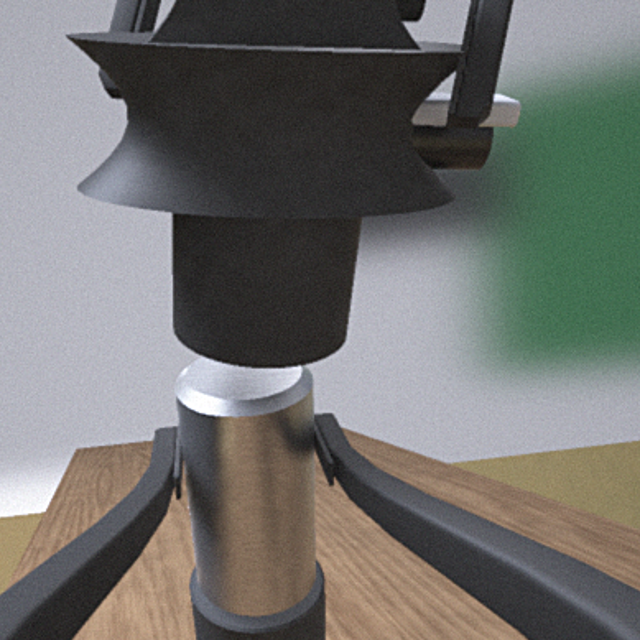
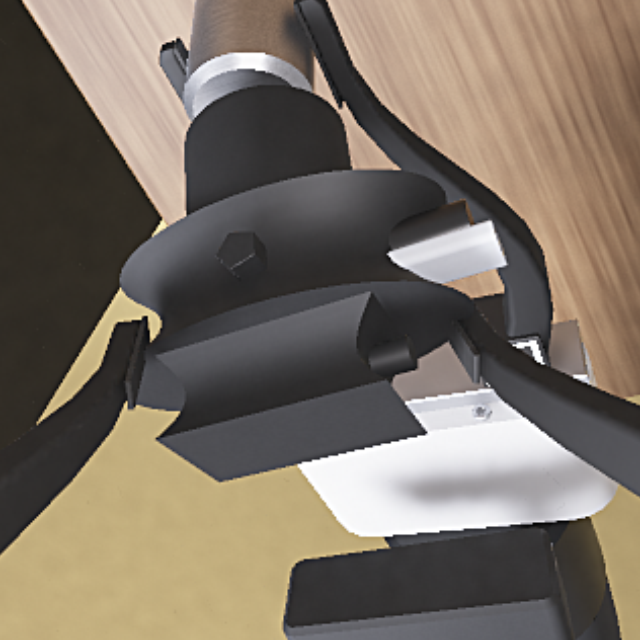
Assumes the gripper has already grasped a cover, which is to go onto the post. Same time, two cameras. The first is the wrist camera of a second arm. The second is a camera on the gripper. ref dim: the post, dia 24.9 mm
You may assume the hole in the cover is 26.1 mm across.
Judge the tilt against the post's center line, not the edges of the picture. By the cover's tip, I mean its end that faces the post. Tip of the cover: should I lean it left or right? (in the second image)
Right.
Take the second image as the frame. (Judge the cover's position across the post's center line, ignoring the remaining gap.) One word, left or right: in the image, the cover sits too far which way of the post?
right
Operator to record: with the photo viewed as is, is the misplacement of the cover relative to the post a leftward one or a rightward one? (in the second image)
Rightward
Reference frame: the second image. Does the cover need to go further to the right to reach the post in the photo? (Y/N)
N
